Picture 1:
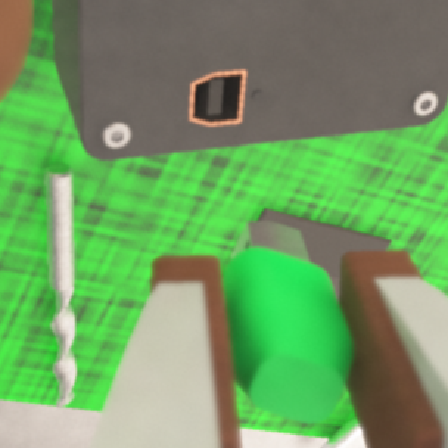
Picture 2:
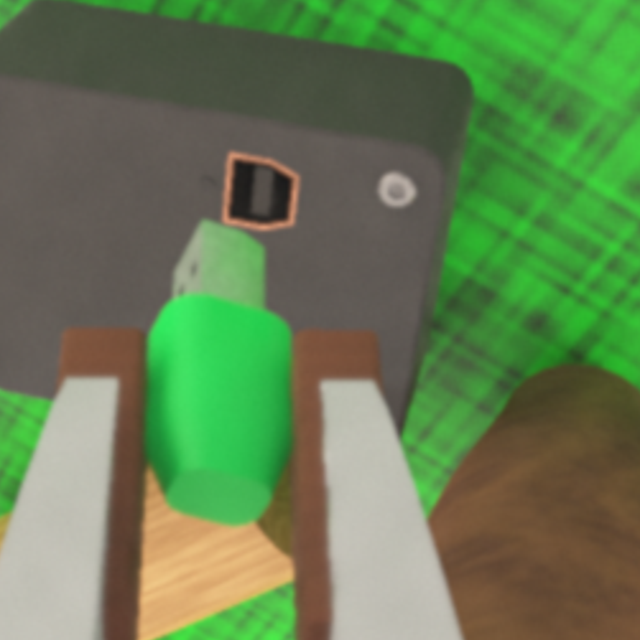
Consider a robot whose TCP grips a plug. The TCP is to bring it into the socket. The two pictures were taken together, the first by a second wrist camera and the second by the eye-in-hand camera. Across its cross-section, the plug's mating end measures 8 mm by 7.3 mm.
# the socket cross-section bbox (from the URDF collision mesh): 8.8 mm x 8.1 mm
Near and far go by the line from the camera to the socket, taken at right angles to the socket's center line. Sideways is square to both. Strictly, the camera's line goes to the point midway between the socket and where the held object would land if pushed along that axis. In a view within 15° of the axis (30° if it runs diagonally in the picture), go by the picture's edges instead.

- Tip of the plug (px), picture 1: (263, 246)
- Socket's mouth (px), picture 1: (216, 99)
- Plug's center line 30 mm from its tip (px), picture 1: (293, 373)
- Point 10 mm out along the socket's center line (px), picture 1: (237, 131)
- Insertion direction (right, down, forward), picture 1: [-0.25, -0.54, 0.80]
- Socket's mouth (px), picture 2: (260, 193)
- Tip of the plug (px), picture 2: (220, 254)
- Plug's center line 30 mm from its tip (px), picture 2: (218, 474)
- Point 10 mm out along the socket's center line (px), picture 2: (241, 230)
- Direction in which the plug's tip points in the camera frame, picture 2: [0.04, -0.73, 0.68]
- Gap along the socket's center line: 28.8 mm
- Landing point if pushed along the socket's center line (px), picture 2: (281, 144)
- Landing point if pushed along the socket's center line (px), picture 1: (203, 138)
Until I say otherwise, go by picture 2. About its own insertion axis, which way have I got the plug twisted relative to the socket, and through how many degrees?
Clockwise, through 20 degrees.
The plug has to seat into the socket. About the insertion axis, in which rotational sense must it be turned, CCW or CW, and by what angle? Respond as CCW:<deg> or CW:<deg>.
CCW:20
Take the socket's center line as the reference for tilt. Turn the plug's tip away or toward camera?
away
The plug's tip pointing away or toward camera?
toward
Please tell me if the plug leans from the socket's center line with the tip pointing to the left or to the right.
Left
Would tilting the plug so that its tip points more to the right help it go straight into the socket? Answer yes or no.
yes
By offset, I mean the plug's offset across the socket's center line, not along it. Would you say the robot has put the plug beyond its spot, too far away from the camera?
No
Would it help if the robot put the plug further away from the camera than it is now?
Yes
